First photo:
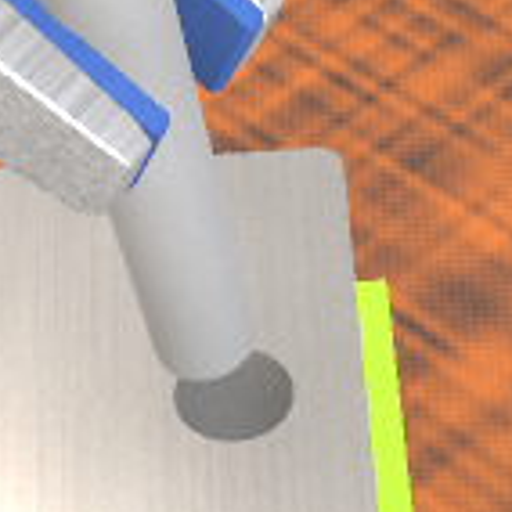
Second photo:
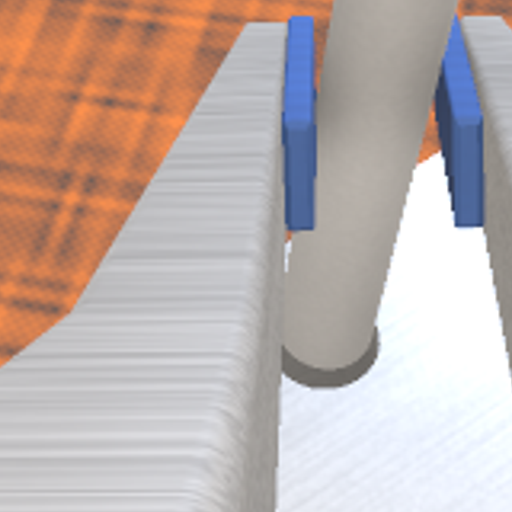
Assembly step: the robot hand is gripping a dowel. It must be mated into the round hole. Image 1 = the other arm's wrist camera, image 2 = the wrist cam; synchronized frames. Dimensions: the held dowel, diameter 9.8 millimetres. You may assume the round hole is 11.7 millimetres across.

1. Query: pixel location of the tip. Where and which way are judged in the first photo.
[205, 337]
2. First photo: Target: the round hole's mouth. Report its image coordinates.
[233, 394]
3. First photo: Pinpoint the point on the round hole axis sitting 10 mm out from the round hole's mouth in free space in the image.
[228, 322]
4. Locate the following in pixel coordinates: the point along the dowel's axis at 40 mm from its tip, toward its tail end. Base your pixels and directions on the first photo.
[108, 12]
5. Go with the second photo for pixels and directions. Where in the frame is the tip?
[324, 326]
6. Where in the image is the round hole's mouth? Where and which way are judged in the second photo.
[324, 340]
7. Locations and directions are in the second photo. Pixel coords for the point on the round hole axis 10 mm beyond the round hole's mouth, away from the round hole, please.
[321, 284]
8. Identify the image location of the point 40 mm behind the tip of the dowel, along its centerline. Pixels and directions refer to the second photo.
[379, 71]
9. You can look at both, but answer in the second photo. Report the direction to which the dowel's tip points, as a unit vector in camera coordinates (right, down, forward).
[-0.07, 0.71, 0.70]
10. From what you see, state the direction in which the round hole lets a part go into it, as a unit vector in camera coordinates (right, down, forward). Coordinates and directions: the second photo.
[0.07, 0.74, 0.67]
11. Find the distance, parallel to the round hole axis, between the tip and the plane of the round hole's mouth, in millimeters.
6.6 mm
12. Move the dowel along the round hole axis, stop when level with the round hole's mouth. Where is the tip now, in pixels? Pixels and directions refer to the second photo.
[326, 363]
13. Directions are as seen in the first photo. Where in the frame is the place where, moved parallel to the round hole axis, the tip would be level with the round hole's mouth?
[209, 384]
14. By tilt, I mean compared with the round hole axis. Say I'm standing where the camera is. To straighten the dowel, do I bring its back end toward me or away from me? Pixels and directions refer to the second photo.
Away
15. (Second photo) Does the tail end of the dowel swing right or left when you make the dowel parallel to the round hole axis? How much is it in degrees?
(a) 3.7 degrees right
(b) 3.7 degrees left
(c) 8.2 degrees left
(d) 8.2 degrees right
c
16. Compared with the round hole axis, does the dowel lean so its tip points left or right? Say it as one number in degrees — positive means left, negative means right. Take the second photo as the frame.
8.2
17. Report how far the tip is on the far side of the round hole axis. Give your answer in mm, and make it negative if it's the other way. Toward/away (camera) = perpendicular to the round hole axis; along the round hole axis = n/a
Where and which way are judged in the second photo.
-2.7
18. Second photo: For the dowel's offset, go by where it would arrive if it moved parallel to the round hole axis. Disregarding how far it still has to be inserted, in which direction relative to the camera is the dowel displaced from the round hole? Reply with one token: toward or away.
toward
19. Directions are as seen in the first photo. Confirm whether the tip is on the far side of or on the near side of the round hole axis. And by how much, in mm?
Far side, 1.5 mm
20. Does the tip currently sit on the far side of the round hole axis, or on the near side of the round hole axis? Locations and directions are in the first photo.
Far side
